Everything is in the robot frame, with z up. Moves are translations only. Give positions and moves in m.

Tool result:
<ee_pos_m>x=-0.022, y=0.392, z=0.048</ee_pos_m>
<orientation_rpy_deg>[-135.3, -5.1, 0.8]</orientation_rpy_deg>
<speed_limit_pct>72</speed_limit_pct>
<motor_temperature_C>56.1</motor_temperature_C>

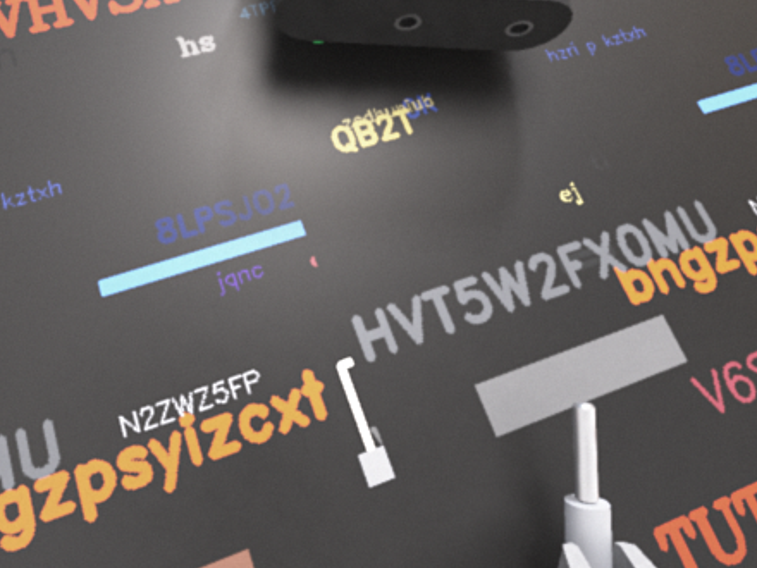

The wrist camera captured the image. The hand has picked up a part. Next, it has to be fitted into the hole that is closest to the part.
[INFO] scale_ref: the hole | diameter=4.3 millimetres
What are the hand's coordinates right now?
x=-0.022, y=0.392, z=0.048
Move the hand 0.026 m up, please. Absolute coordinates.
x=-0.022, y=0.392, z=0.074
